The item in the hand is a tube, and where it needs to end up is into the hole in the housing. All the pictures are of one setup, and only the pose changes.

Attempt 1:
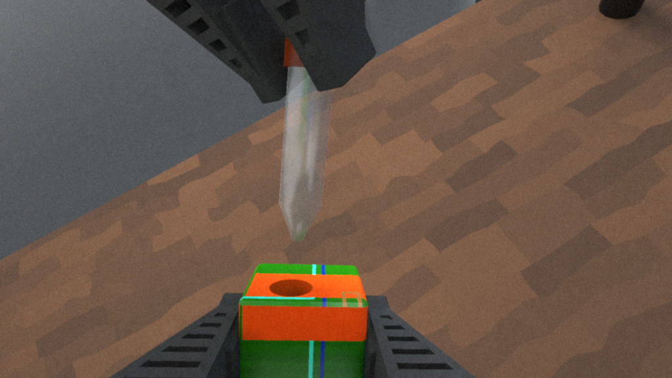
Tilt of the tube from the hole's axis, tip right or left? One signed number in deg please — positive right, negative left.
-3

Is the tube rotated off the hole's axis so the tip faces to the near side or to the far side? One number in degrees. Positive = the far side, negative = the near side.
6

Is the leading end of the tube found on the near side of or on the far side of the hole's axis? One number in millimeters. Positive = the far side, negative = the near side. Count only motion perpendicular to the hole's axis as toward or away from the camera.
2

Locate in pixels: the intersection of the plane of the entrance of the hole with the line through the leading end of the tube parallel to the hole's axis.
(296, 285)

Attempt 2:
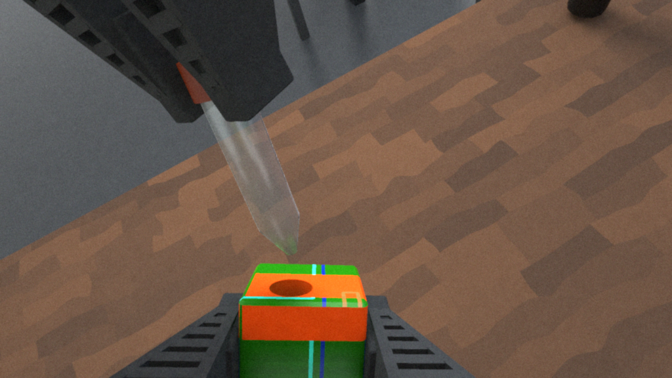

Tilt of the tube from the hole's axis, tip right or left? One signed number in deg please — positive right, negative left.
20

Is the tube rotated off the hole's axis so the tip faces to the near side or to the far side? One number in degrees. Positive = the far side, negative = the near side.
18

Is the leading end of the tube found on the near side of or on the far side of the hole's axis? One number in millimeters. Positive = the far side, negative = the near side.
0

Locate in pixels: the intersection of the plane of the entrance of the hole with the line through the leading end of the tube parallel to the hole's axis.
(291, 287)

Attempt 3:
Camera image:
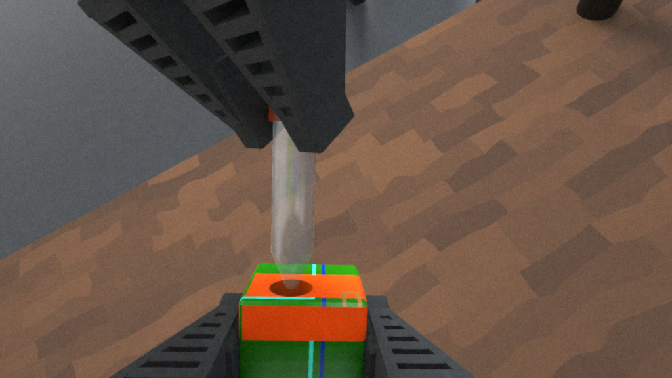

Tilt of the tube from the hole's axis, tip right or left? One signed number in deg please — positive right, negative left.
0

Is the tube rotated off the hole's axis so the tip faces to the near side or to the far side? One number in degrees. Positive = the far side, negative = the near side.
0

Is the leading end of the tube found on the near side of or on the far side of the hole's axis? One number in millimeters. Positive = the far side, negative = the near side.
0

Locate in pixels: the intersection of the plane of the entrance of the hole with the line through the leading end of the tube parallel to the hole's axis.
(291, 287)

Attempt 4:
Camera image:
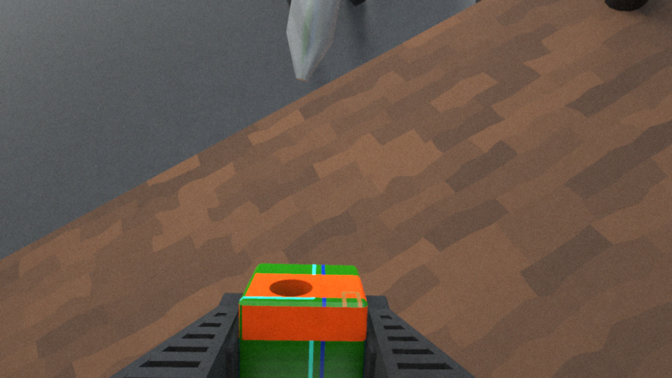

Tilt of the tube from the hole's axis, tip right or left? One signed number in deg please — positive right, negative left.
-9

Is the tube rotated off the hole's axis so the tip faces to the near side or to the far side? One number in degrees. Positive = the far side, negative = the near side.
2

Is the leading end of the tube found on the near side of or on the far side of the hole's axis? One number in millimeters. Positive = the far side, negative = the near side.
-4

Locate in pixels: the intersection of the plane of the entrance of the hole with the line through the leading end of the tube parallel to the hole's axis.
(296, 292)

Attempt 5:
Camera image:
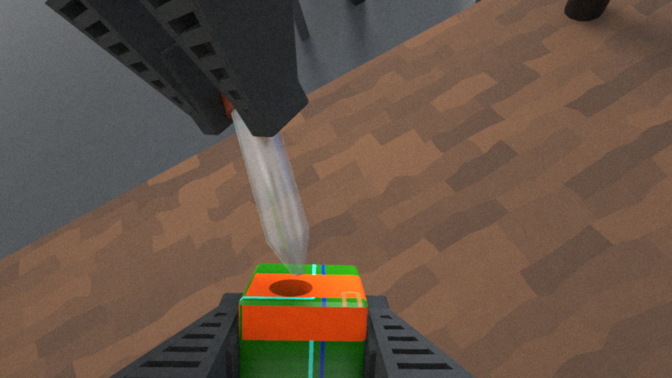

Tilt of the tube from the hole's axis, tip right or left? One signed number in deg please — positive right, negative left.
17

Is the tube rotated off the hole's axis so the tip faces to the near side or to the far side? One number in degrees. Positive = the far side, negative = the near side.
-15

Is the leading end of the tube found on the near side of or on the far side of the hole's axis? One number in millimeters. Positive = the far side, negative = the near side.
-10

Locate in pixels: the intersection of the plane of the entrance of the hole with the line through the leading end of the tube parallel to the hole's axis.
(298, 299)

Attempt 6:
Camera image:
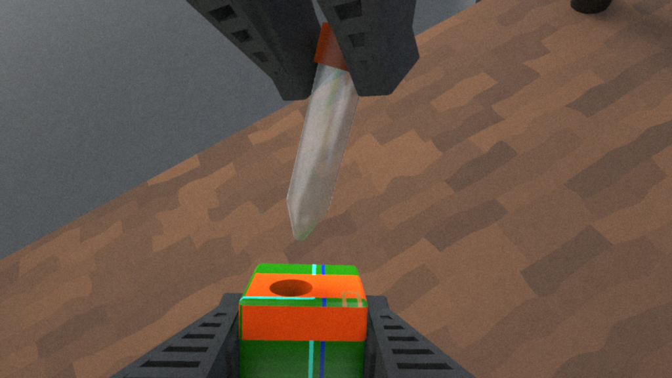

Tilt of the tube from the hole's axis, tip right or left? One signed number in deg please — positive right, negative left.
-11

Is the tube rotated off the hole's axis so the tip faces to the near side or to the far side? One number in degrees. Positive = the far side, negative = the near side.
13

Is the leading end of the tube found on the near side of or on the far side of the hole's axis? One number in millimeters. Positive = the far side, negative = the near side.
-1

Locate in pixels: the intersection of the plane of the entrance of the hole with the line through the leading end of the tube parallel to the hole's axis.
(297, 288)

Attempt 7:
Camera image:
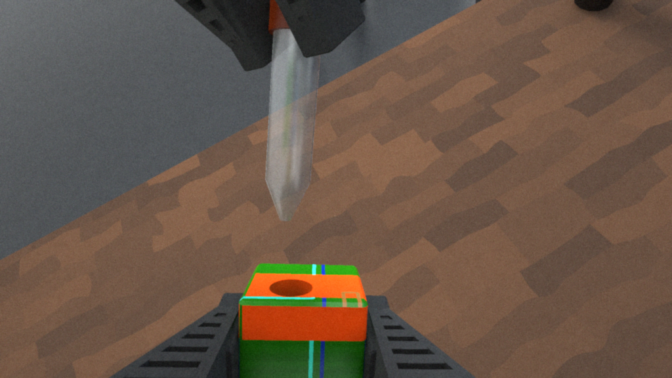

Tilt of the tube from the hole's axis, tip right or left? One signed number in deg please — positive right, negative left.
-3

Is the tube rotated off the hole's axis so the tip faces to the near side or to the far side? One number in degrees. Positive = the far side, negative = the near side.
3

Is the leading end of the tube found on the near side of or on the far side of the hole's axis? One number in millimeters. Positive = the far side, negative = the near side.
-5

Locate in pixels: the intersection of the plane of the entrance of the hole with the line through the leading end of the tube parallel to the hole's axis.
(283, 294)

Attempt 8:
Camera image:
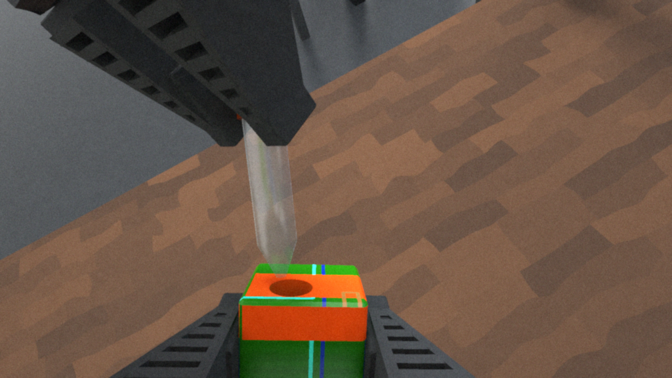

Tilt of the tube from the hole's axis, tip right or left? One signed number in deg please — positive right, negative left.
7

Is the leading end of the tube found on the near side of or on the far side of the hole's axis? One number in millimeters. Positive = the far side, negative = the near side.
5

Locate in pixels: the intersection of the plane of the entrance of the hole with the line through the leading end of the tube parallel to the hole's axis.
(281, 281)
